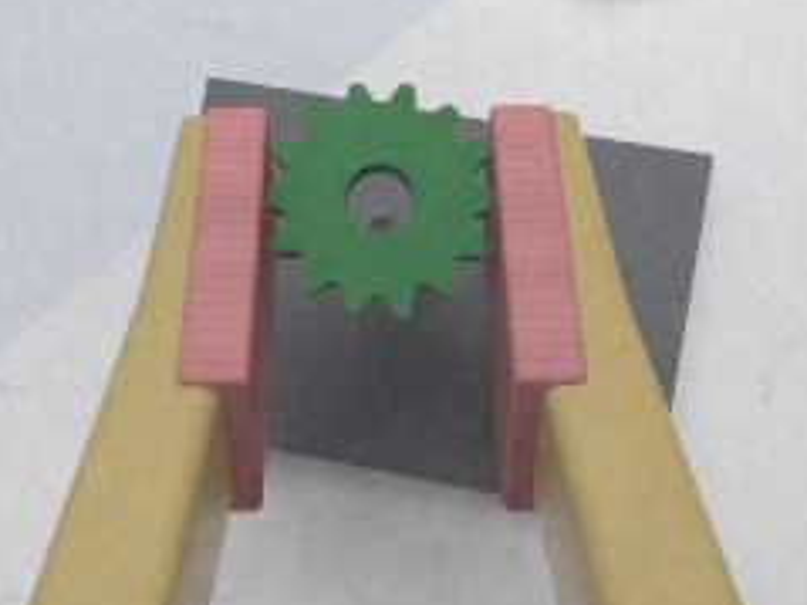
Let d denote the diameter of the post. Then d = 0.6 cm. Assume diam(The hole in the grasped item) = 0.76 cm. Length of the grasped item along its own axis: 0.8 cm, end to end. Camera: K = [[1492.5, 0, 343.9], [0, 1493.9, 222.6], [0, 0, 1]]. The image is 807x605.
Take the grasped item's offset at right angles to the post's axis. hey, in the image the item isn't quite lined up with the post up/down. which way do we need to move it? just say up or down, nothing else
down
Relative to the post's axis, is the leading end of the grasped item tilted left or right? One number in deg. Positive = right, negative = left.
-9
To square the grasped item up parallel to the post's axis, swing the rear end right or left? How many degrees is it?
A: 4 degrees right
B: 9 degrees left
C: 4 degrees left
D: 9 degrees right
B
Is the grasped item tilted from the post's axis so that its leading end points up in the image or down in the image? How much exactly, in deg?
1 degree up
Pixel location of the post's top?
(382, 229)
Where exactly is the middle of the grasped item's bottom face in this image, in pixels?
(379, 205)
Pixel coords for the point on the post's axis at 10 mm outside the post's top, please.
(369, 220)
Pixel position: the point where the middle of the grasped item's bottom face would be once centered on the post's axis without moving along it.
(367, 219)
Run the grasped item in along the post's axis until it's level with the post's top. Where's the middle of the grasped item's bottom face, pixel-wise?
(393, 216)
